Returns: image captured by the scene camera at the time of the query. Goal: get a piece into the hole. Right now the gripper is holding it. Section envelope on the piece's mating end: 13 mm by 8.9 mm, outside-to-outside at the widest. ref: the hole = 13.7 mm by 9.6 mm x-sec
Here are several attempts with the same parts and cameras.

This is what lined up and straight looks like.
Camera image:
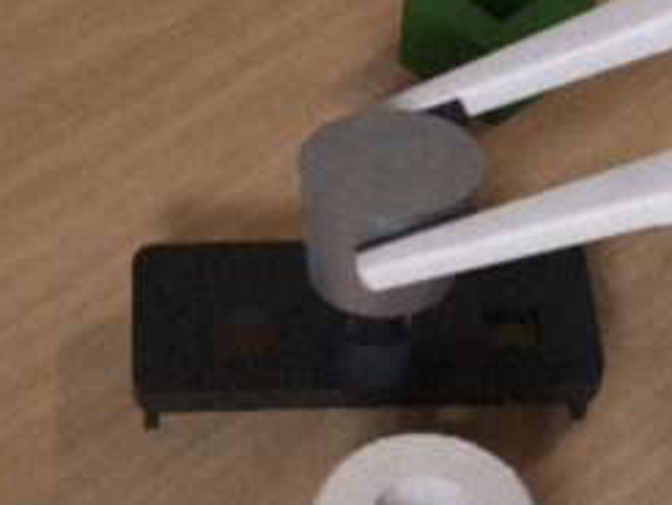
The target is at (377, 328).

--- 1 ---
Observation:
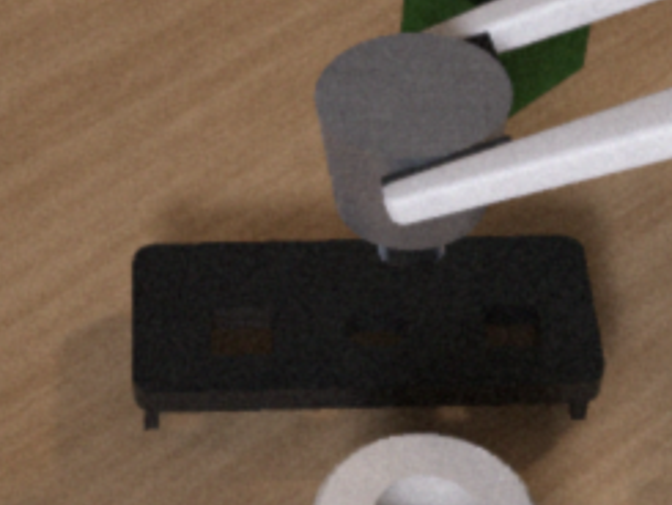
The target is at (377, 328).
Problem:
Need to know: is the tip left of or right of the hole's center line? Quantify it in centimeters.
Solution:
Right, 0.53 cm
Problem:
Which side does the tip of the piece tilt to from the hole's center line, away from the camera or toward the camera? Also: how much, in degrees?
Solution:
Away, 8 deg

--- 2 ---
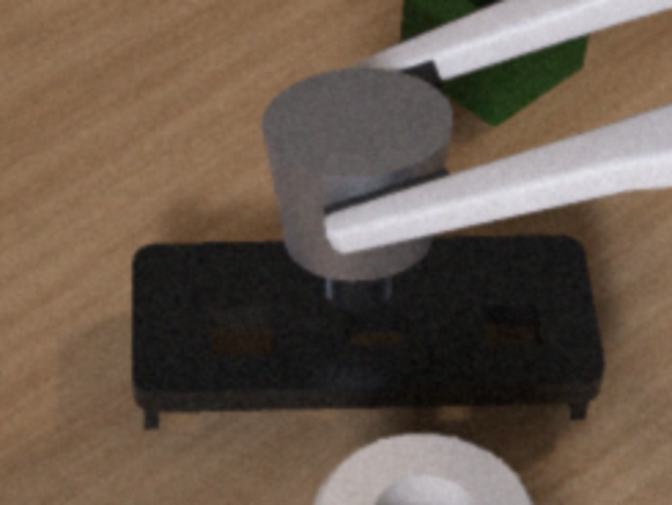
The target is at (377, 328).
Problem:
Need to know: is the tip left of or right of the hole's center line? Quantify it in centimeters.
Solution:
Left, 0.43 cm
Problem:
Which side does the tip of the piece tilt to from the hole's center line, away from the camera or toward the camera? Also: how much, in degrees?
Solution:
0 deg

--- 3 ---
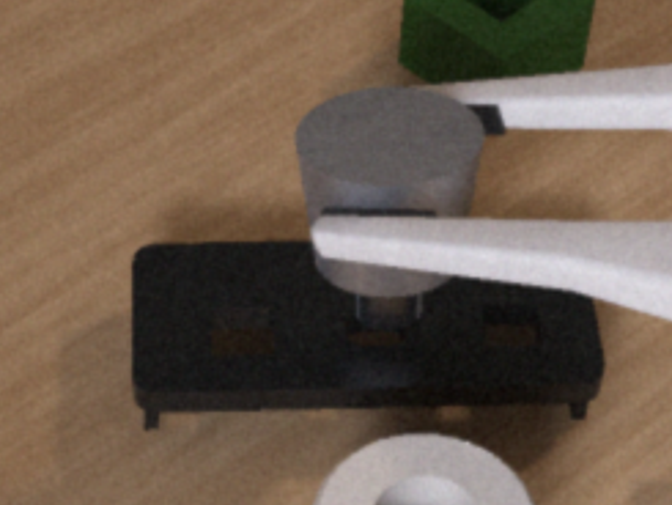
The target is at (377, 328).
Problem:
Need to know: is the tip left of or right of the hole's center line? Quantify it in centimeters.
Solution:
Right, 0.20 cm
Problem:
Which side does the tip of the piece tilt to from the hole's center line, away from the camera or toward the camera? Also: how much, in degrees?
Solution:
Toward, 4 deg

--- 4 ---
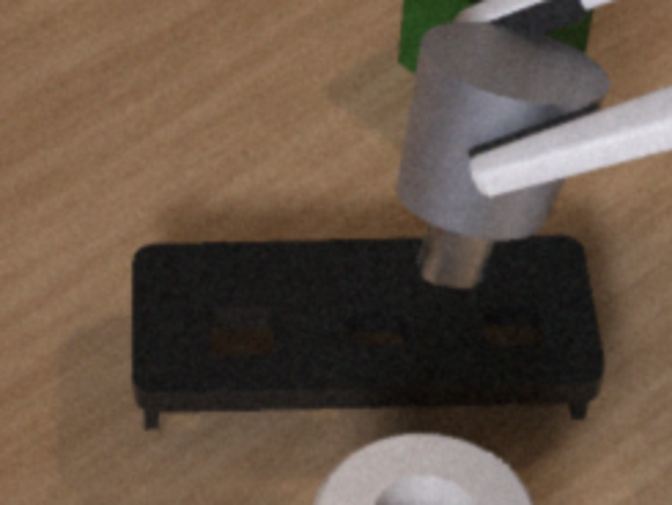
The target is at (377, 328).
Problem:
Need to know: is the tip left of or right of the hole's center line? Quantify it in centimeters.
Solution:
Right, 1.29 cm
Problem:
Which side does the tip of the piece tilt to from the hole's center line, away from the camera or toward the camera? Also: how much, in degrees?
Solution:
Toward, 15 deg

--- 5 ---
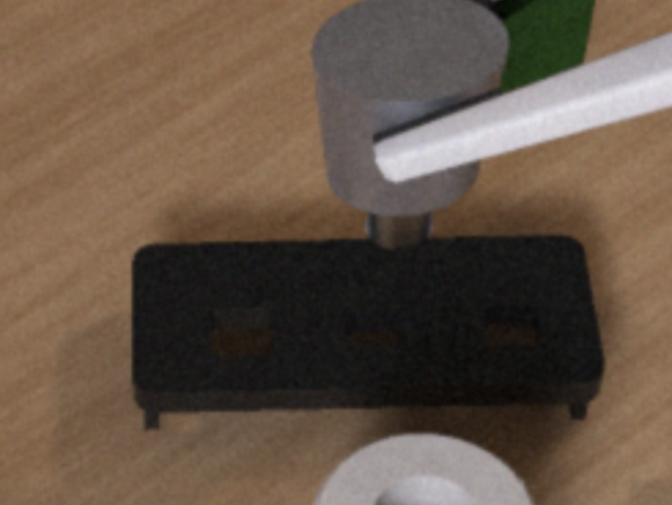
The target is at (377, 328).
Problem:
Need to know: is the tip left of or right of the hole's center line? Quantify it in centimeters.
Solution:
Right, 0.27 cm

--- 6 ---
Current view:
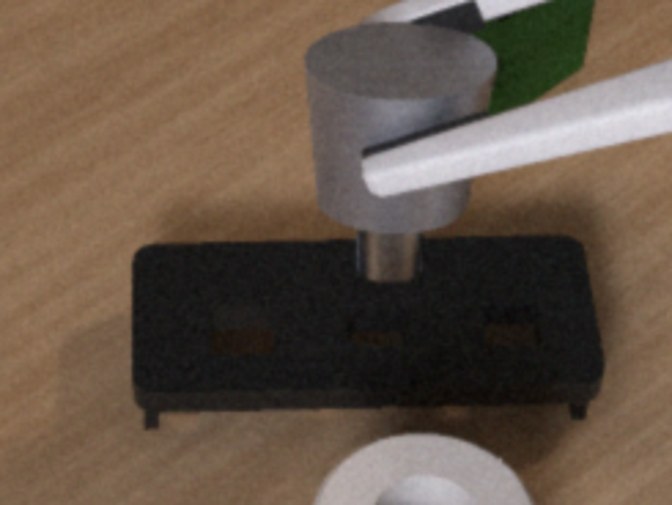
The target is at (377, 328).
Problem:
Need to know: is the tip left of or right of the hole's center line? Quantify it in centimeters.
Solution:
Right, 0.13 cm
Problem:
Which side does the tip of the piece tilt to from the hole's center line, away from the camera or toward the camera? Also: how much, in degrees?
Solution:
Toward, 12 deg
